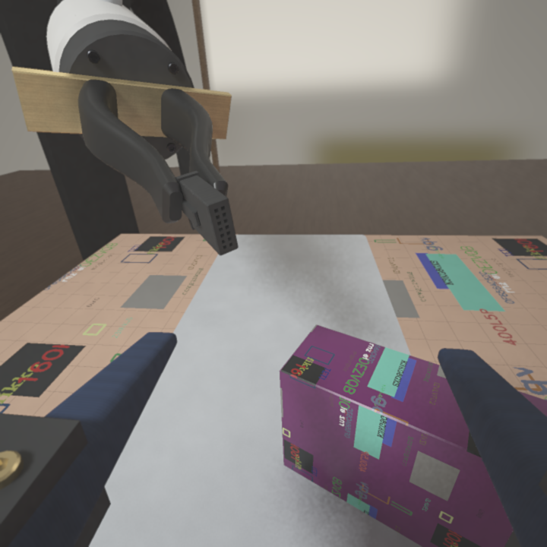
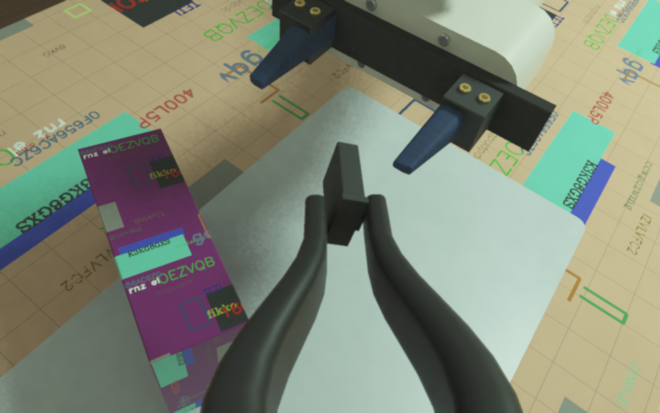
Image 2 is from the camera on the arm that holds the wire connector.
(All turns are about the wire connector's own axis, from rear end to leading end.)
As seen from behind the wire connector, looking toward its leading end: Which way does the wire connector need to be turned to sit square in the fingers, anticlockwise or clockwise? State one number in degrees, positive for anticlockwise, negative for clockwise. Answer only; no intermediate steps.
+16
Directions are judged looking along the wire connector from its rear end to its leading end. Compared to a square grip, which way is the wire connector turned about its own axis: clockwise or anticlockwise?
clockwise
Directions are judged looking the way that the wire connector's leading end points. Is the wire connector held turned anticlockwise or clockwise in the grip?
clockwise
